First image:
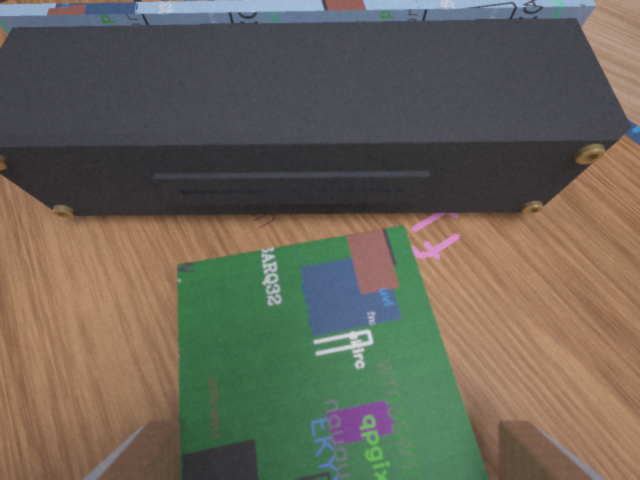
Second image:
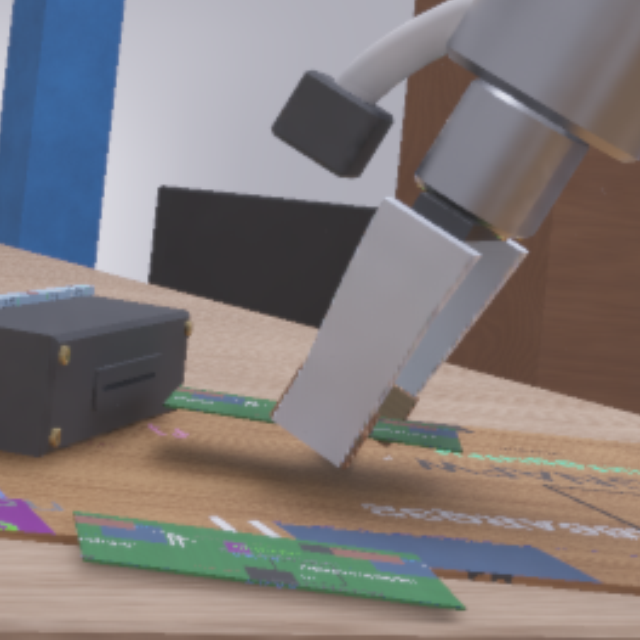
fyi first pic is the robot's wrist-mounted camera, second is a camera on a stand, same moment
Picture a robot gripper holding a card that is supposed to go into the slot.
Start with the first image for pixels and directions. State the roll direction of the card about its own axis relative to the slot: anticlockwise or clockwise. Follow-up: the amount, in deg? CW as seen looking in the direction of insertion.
Clockwise, 1.0°
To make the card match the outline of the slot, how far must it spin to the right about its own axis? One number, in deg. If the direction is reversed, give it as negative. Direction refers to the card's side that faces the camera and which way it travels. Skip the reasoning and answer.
-1.0
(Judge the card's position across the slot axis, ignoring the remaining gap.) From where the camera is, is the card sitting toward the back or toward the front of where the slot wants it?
back
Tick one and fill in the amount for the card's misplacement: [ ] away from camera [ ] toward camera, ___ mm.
Away from camera, 2.1 mm
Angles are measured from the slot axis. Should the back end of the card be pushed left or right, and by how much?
Left, 10.8°
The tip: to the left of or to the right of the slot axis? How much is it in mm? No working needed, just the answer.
Right, 0.8 mm
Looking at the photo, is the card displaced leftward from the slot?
No
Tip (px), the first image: (293, 244)
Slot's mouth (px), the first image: (292, 191)
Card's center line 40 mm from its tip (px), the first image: (327, 437)
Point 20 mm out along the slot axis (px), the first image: (289, 268)
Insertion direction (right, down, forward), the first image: [0.00, -0.90, 0.43]
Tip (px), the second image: (171, 395)
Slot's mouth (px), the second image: (129, 381)
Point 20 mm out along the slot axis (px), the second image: (192, 392)
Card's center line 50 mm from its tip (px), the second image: (336, 421)
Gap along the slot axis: 13.3 mm
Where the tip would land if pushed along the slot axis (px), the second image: (129, 388)
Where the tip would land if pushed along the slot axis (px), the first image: (295, 196)
